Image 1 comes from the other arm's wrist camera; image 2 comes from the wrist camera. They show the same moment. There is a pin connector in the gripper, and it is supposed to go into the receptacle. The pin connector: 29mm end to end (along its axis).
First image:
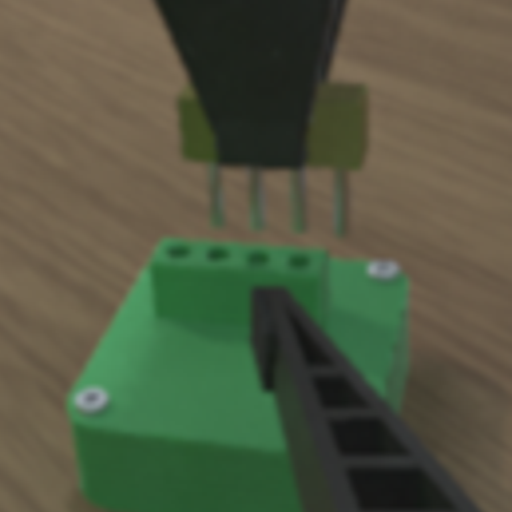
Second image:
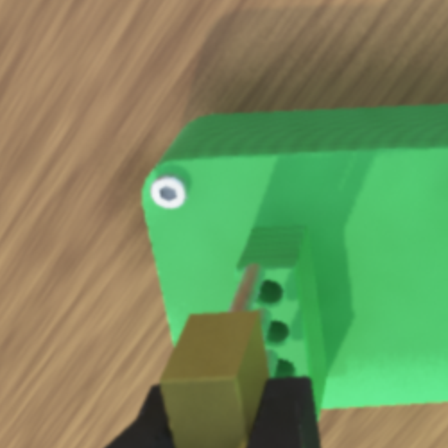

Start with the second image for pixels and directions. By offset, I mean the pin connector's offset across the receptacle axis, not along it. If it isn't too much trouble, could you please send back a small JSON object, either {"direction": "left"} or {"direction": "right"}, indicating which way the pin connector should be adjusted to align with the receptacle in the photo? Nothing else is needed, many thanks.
{"direction": "right"}
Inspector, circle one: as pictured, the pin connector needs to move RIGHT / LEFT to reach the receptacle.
Right
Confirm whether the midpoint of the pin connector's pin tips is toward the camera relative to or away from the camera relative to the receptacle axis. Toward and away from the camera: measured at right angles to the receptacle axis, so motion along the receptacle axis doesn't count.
Toward
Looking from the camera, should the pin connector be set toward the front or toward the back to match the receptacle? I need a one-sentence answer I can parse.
It should be set toward the back.
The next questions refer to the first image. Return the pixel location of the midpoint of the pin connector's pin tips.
(279, 228)
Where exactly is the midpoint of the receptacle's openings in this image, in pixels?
(238, 255)
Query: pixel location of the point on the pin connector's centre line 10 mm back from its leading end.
(276, 181)
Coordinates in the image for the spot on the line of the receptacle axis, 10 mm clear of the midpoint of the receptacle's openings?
(234, 209)
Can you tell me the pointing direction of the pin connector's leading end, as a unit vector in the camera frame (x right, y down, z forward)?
[0.10, 0.89, 0.44]
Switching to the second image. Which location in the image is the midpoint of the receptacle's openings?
(277, 352)
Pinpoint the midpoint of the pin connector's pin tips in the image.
(265, 336)
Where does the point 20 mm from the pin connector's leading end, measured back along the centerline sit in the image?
(235, 432)
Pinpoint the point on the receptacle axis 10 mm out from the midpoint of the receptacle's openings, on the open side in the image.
(265, 394)
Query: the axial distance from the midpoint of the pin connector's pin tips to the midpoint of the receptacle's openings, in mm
6.7 mm
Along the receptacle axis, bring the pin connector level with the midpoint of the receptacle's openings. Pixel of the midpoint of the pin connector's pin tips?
(273, 310)
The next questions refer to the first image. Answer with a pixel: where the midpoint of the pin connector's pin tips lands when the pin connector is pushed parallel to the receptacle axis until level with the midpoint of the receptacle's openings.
(281, 259)
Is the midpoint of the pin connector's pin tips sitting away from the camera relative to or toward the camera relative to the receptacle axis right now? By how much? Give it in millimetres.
Toward, 2.6 mm
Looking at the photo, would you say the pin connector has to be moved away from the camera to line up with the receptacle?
Yes
